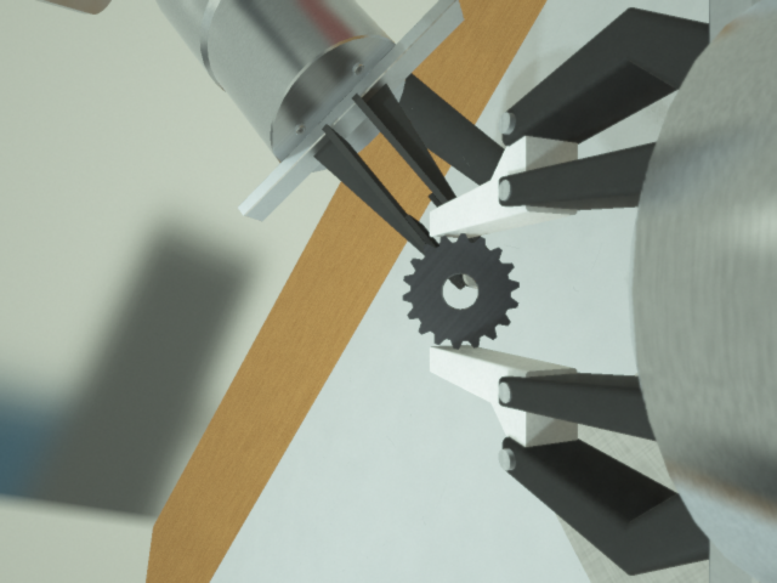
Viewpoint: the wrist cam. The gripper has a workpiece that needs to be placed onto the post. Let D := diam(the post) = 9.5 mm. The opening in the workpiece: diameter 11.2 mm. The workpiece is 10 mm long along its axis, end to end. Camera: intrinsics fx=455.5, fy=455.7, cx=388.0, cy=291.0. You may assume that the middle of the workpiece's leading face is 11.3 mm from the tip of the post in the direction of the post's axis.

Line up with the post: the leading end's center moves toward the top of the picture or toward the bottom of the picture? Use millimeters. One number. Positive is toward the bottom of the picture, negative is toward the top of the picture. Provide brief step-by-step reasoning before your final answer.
Leading end at (460, 291), post at (476, 275)
Gap along the axis ≈ 11.3 mm
Pushed straight on, it lands at (461, 289)
Its miss has a component of 14.1 px toward the bottom of the picture
Scale that way ≈ 2.88 px/mm
Offset = 14.1 / 2.88 = 4.9 mm
Answer: -4.9
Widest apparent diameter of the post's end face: 22 px
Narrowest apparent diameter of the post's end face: 22 px
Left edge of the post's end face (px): (465, 275)
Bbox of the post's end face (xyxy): [465, 264, 488, 286]
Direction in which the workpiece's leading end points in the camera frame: [0.17, 0.00, 0.98]
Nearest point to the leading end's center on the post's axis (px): (476, 276)
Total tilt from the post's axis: 4 degrees
